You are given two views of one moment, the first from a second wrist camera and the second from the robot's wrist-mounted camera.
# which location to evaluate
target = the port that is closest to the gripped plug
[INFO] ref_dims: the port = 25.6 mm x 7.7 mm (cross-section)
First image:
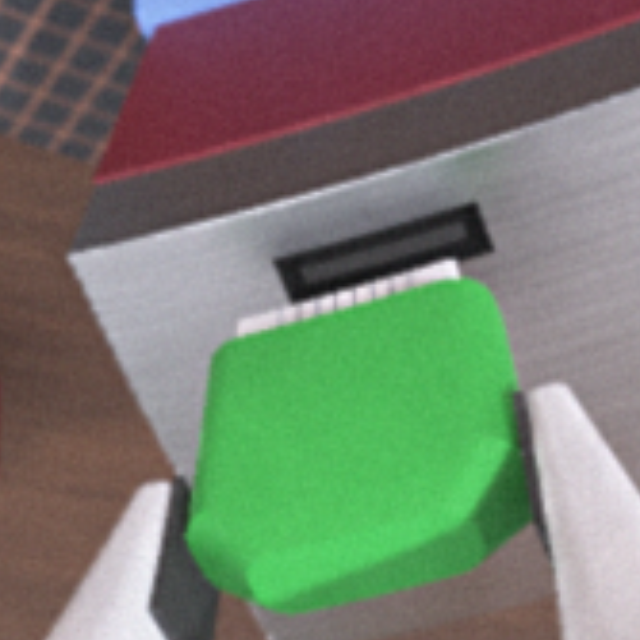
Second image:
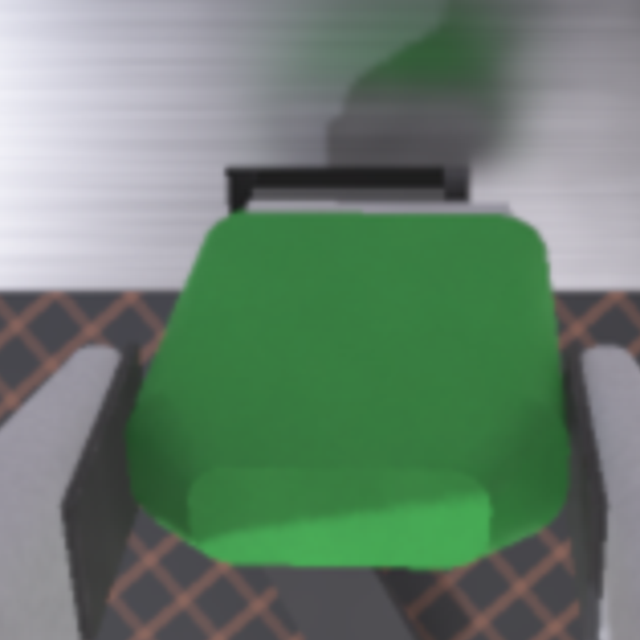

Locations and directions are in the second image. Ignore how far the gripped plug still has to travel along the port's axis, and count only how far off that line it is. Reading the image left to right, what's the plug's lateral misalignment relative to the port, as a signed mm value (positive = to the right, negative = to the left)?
+4 mm

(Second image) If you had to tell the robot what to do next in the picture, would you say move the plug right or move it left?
I'd say move it left.

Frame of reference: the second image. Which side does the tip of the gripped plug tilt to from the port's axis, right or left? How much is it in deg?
right, 1 degree

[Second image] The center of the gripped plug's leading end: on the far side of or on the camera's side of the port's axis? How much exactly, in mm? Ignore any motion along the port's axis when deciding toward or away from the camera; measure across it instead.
camera's side, 1 mm

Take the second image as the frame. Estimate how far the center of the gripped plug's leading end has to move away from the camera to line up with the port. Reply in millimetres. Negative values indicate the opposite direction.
1
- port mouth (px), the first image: (383, 257)
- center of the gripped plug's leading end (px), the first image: (355, 315)
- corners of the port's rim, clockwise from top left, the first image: (271, 259), (476, 200), (496, 251), (293, 309)
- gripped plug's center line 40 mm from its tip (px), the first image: (364, 538)
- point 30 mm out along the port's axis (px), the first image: (387, 399)
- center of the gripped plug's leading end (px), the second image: (380, 236)
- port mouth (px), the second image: (348, 200)
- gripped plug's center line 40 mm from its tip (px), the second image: (344, 484)
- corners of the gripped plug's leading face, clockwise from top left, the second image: (249, 200), (510, 202), (508, 271), (254, 268)
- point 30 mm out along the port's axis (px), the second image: (327, 347)
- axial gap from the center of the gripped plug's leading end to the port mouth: 10 mm
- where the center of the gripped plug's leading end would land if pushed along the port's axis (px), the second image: (384, 192)
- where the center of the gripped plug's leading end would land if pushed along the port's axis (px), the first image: (356, 271)

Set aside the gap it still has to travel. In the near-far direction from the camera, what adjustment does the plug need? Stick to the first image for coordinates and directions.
Move it nearer the camera.

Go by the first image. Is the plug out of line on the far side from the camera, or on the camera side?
On the far side from the camera, 2 mm.
